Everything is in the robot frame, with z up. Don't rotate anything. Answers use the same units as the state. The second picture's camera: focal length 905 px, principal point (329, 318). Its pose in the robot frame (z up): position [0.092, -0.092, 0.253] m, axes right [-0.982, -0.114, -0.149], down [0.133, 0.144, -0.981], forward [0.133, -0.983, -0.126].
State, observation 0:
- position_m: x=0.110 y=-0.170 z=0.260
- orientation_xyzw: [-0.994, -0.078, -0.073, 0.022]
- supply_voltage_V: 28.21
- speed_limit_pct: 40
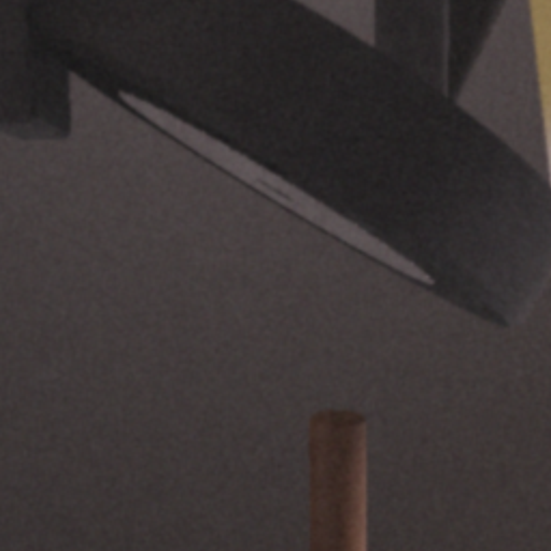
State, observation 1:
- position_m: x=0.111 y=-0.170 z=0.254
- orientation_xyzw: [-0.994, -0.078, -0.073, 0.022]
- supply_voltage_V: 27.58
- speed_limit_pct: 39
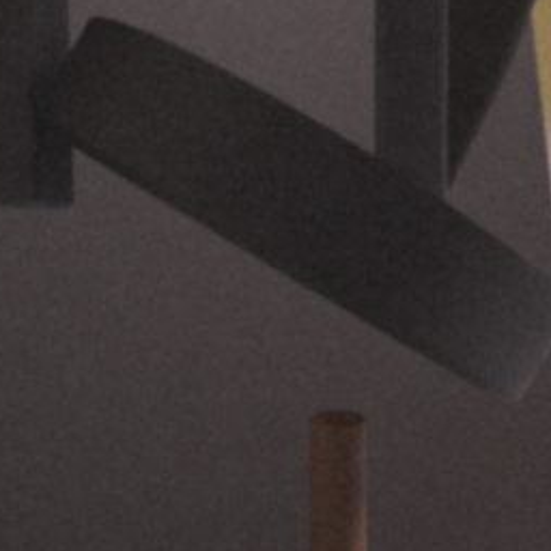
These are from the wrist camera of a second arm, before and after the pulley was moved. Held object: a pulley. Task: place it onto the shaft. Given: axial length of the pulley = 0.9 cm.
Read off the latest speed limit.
39%
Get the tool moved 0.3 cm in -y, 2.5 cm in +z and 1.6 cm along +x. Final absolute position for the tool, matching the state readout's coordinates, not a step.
x=0.127 y=-0.173 z=0.279
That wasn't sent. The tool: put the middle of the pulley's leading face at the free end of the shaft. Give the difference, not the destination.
x=-0.003 y=0.002 z=-0.013
